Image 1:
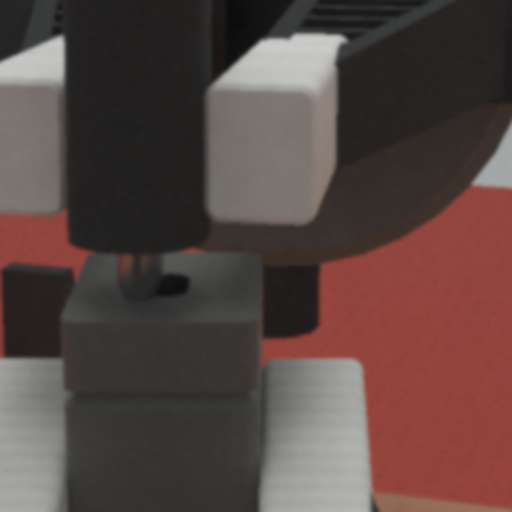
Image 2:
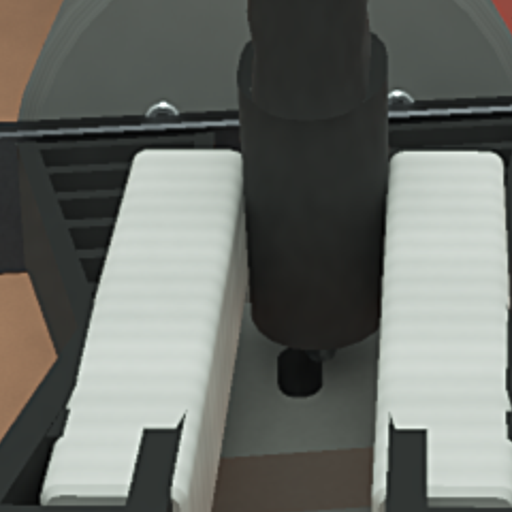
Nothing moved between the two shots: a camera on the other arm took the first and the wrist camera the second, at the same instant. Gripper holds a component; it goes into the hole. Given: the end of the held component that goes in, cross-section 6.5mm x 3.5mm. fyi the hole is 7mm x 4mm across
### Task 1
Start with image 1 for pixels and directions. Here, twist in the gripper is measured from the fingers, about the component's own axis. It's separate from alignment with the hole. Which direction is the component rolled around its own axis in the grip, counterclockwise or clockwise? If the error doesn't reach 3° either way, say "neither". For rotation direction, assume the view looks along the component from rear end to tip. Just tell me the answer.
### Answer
neither
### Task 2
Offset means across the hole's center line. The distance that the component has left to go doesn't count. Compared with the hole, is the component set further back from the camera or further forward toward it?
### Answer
Further forward
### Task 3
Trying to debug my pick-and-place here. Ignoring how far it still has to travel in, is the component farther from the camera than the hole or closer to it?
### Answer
Closer
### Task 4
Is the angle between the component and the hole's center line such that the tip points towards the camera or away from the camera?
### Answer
towards
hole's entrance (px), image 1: (167, 284)
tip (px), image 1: (140, 293)
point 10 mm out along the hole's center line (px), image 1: (165, 179)
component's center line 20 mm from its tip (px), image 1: (138, 73)
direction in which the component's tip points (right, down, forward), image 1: [-0.01, 0.98, 0.20]
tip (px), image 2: (322, 343)
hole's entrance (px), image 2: (299, 371)
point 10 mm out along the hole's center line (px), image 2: (296, 278)
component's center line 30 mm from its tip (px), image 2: (312, 59)
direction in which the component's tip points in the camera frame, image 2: [-0.01, 0.89, 0.46]
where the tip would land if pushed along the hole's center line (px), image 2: (322, 345)
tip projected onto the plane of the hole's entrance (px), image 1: (141, 296)
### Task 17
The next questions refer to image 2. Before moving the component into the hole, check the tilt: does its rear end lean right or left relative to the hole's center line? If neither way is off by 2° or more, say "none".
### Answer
none
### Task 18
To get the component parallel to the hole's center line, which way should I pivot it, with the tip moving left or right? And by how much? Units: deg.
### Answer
0°
